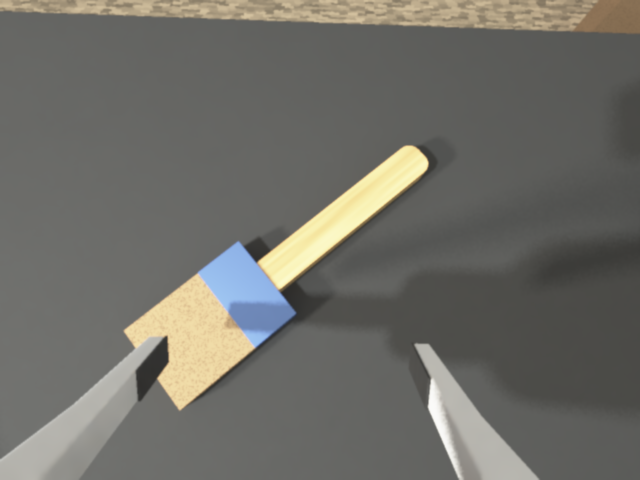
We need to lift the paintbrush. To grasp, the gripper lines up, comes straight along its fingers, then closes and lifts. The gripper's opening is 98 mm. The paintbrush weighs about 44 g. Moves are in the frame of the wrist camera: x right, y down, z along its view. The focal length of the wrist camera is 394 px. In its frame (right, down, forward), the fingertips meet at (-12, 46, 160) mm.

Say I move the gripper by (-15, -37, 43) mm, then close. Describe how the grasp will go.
It slips out of the fingers as they lift.

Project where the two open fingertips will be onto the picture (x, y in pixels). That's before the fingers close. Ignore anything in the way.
(171, 254) and (361, 260)

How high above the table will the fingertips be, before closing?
12 mm

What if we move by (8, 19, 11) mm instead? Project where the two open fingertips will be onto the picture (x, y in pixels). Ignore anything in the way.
(198, 385) and (423, 392)

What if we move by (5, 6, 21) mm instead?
(196, 349) and (410, 355)

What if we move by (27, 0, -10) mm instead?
(228, 354) and (485, 361)

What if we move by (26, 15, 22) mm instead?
(244, 368) and (455, 374)

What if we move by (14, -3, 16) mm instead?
(213, 331) and (432, 337)

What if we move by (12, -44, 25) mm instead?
(213, 241) and (422, 247)

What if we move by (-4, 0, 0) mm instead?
(159, 348) and (400, 355)
